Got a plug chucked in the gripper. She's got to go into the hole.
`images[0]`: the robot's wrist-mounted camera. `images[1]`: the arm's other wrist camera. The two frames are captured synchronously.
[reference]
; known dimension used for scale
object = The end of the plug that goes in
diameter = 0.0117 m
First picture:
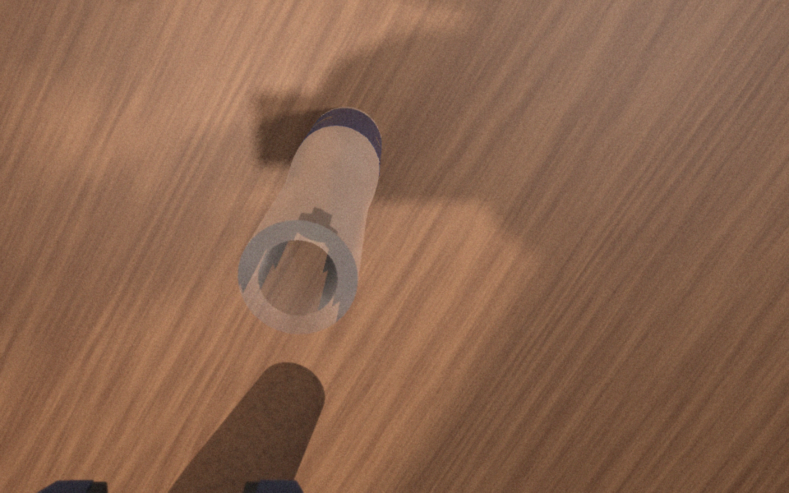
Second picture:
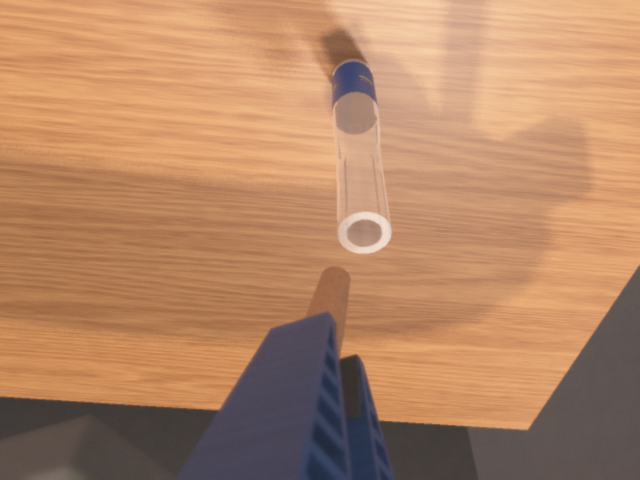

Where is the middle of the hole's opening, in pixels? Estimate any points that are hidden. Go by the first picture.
(297, 278)
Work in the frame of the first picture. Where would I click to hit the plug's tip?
(291, 393)
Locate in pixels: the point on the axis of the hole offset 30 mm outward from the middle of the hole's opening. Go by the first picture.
(268, 360)
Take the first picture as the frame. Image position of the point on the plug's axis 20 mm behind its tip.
(237, 484)
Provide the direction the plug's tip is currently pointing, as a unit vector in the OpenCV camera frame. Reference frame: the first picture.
[0.19, -0.35, 0.92]
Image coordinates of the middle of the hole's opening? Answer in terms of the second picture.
(364, 233)
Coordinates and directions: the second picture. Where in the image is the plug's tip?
(335, 278)
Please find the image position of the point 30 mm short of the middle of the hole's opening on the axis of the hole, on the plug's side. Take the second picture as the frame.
(369, 299)
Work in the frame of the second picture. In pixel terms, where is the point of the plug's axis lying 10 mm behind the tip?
(330, 298)
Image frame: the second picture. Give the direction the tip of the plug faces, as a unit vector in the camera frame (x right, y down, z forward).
[0.17, -0.53, 0.83]
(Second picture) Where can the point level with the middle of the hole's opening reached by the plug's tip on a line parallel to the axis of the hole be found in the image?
(335, 244)
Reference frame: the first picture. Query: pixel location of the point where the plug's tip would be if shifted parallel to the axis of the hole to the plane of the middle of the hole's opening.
(303, 345)
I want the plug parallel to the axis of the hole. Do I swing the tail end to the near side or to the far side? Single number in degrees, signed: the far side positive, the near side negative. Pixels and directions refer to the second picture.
9
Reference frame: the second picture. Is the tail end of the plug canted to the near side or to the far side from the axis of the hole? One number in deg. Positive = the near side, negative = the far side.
9
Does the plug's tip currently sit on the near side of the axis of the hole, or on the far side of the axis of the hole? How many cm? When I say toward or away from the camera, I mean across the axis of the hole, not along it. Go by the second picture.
far side, 0.4 cm
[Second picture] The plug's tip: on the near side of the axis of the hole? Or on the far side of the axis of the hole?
far side
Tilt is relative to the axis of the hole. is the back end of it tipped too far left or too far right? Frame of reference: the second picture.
left
